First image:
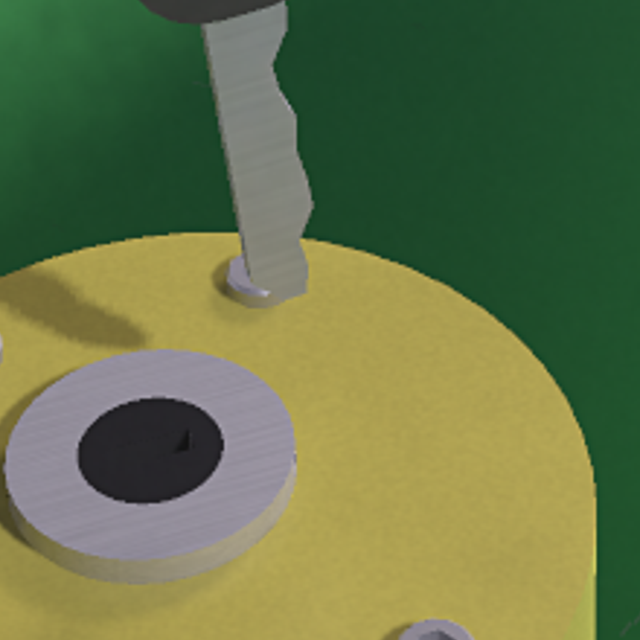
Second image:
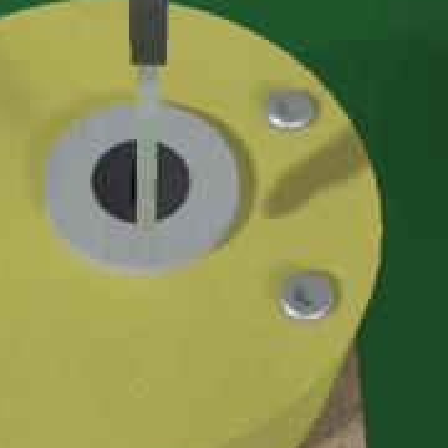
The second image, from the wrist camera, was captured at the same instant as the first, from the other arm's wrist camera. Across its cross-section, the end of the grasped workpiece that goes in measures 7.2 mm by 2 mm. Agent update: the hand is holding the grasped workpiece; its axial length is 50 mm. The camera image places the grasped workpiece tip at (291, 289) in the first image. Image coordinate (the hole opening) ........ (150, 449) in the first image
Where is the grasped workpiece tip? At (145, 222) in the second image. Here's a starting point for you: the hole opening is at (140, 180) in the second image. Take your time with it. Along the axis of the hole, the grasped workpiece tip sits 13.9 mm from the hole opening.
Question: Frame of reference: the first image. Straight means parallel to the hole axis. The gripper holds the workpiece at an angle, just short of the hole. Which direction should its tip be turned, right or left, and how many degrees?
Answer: Left, 5 degrees

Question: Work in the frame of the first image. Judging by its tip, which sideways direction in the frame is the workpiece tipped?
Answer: Right

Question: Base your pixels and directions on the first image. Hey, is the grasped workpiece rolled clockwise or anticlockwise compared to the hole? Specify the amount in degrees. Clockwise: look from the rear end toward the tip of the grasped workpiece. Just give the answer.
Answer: 0 degrees

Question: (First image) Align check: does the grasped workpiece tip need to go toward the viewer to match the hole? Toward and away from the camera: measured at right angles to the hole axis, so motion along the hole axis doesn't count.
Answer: yes

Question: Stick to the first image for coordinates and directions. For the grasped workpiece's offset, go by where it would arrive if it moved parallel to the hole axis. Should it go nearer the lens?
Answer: Yes
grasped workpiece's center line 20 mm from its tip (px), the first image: (261, 115)
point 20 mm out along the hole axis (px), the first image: (134, 278)
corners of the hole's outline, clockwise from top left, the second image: (131, 156), (150, 156), (150, 205), (130, 205)
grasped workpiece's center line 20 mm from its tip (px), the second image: (146, 109)
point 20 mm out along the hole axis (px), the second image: (141, 91)
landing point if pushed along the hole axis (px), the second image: (144, 275)
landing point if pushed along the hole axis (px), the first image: (298, 405)

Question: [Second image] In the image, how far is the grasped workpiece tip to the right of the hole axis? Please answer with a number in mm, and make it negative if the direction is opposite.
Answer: +1

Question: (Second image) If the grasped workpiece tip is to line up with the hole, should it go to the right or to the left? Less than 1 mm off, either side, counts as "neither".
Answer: neither
